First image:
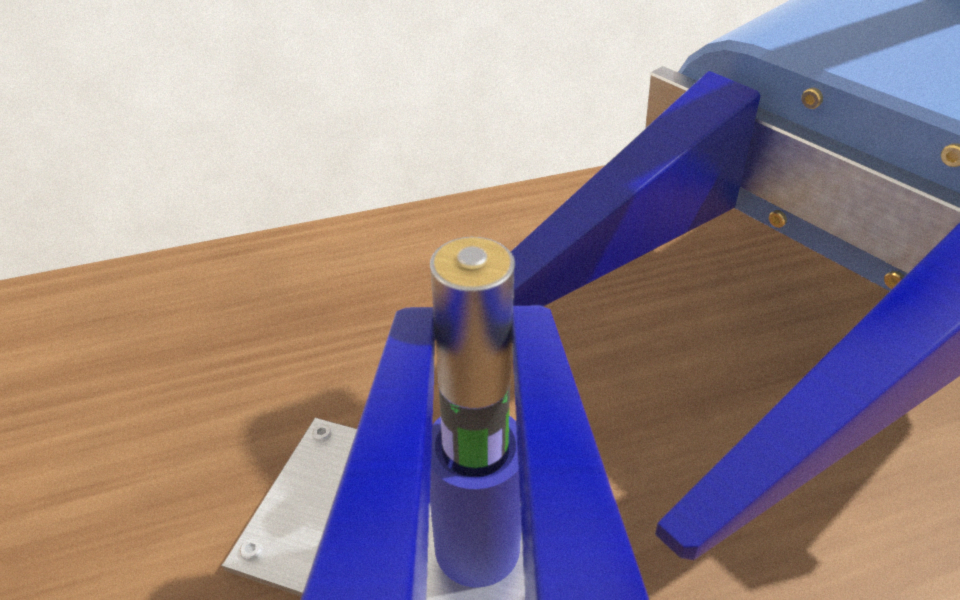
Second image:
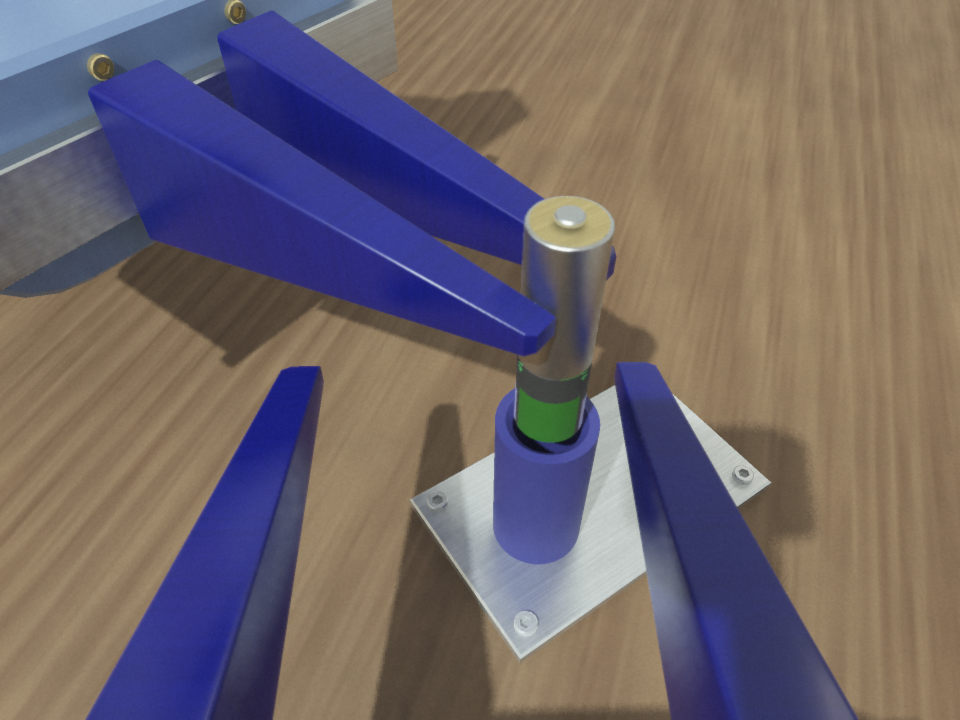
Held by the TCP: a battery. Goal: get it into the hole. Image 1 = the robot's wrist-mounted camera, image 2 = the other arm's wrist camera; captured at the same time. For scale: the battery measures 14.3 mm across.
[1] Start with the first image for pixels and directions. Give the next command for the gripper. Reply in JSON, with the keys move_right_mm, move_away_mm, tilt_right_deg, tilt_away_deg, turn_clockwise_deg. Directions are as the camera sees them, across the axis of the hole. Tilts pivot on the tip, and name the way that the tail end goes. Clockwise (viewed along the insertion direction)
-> {"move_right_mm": 0.0, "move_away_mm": 0.0, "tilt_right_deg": 0, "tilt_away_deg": 0, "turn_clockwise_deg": 0}
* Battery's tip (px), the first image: (475, 440)
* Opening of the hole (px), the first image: (475, 444)
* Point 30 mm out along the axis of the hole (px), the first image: (473, 349)
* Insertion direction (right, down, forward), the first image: [0.00, 0.74, 0.67]
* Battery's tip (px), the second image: (548, 415)
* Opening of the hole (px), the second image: (547, 420)
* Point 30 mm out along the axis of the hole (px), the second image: (558, 318)
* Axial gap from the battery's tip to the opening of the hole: 2 mm
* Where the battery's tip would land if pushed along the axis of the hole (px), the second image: (547, 420)
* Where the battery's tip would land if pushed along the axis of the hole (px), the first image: (475, 444)
